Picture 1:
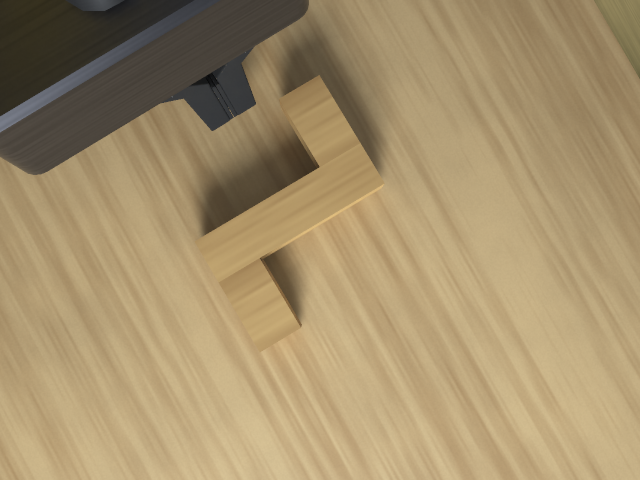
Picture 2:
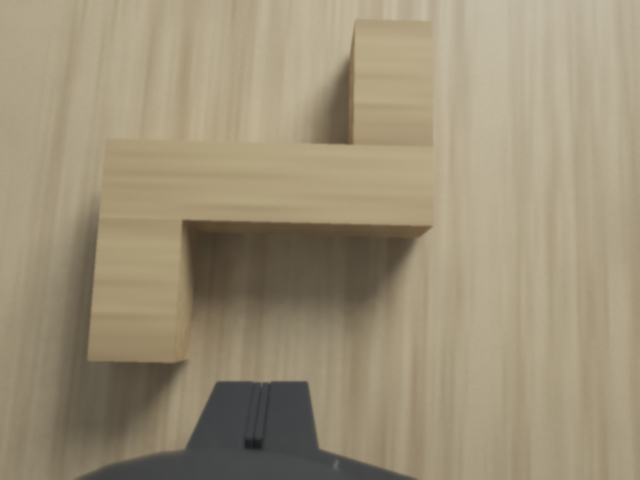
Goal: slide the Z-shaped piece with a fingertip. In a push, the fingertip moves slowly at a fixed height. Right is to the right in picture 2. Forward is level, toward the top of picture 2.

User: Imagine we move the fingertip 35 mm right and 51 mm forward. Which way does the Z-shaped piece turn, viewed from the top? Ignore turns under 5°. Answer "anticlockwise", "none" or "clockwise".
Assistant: anticlockwise
